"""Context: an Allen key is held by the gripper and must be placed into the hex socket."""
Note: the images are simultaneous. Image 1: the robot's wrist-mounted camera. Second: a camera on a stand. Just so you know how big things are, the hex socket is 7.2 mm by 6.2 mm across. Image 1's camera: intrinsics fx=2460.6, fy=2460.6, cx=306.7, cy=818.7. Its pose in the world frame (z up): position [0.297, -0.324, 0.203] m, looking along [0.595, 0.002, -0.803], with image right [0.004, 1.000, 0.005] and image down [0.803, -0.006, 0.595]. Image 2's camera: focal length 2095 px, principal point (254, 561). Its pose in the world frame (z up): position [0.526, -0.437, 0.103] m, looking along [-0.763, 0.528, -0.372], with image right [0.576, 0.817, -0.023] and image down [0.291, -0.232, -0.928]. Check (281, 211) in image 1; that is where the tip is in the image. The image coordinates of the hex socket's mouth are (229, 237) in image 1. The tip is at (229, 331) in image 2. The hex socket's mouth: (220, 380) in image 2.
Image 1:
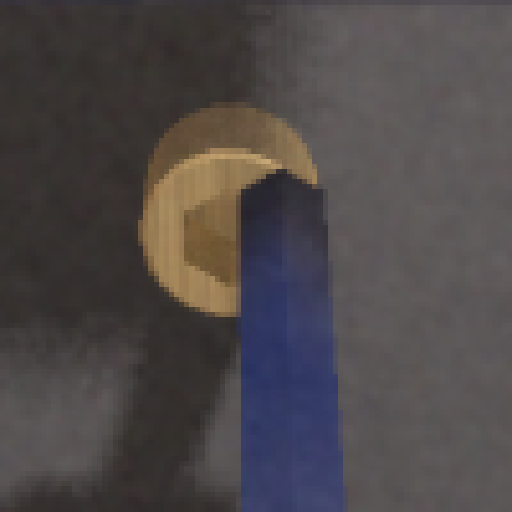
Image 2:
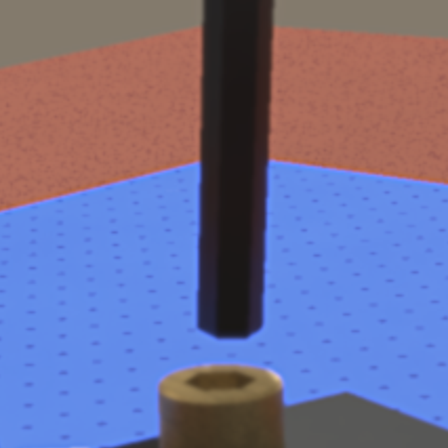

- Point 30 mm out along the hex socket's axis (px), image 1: (219, 445)
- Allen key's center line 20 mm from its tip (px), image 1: (286, 362)
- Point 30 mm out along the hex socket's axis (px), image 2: (210, 63)
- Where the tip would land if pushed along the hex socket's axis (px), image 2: (230, 366)
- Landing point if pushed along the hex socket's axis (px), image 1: (281, 190)

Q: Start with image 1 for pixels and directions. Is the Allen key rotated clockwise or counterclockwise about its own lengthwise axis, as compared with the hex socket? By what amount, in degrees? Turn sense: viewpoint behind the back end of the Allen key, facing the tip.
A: 0°

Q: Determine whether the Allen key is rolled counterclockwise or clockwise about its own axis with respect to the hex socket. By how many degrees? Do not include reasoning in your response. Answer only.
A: 0°

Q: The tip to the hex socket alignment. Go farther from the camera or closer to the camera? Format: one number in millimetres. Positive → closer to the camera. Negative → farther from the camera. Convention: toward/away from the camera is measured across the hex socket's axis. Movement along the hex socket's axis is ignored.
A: -3.5

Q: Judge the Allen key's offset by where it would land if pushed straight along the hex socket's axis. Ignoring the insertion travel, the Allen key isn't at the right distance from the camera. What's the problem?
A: It's too close to the camera.

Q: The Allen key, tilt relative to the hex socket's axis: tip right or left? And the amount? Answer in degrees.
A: 1° left

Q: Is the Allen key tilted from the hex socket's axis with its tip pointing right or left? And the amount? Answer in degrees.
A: 1° left

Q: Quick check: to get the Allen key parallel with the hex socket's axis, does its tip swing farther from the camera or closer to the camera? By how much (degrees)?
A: 4° farther

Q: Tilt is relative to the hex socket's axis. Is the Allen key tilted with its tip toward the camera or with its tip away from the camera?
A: It's tilted 4° with its tip toward the camera.

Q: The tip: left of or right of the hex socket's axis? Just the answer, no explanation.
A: Right

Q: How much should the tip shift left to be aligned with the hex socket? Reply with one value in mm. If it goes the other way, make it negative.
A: 3.4

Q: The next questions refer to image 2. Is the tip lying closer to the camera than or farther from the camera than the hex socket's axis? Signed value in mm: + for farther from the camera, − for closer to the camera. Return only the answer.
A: 4.8
